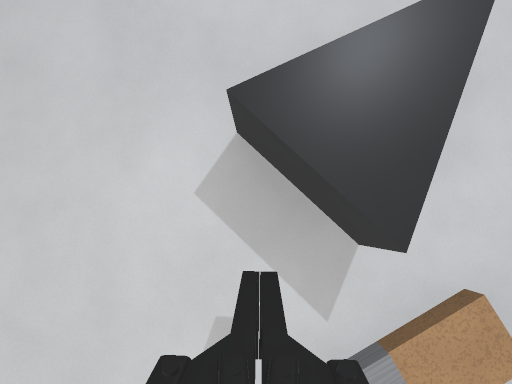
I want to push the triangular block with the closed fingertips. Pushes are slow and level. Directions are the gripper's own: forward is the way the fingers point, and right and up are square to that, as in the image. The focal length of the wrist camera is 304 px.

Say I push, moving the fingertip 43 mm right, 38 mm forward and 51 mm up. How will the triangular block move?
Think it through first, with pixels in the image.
The push goes from (259, 287) to (379, 114).
In the image, it goes mostly up.
The center of mass is at (358, 120). Projected to the push's height, it's at (363, 114).
The push's line passes right of the center of mass.
Pushing up, right of the center of mass, turns it counterclockwise.
Answer: It slides, and turns counterclockwise by about 15° (seen from above).

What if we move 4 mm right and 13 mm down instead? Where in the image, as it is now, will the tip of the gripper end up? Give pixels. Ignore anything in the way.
(269, 312)

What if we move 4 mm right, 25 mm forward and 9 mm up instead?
(270, 222)

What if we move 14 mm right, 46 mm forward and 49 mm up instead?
(296, 111)
